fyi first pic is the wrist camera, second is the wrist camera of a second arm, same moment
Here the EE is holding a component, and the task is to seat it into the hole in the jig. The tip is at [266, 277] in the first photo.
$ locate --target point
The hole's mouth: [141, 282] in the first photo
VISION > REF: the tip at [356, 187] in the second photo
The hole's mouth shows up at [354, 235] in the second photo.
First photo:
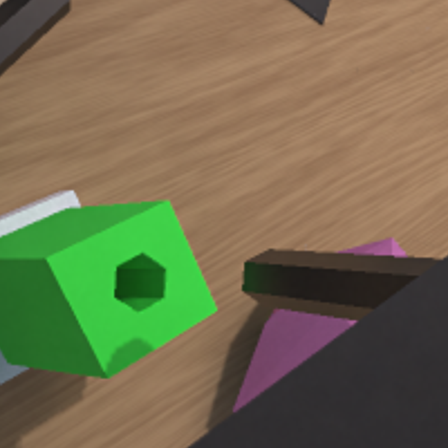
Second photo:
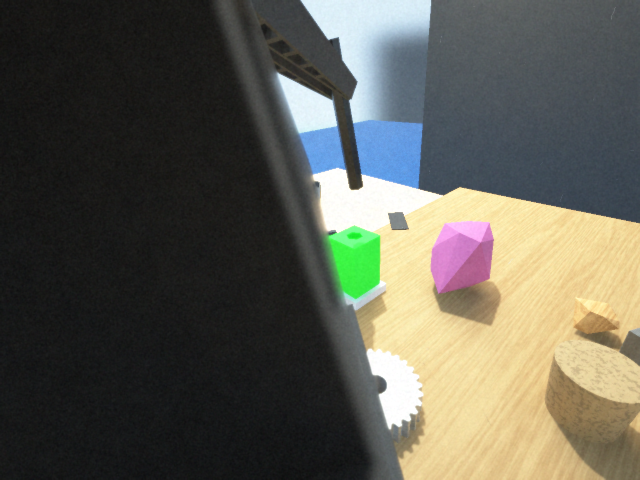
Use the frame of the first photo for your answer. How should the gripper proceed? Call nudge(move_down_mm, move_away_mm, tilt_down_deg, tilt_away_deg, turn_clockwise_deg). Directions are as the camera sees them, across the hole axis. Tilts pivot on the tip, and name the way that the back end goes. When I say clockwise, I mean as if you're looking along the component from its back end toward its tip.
nudge(1.5, -2.7, -3, 9, 0)
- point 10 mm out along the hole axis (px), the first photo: [168, 283]
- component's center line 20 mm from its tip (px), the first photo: [326, 284]
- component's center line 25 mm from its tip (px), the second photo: [350, 152]
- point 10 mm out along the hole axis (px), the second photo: [354, 223]
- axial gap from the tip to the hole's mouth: 37 mm
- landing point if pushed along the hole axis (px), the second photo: [357, 234]
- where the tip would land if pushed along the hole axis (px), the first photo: [153, 276]
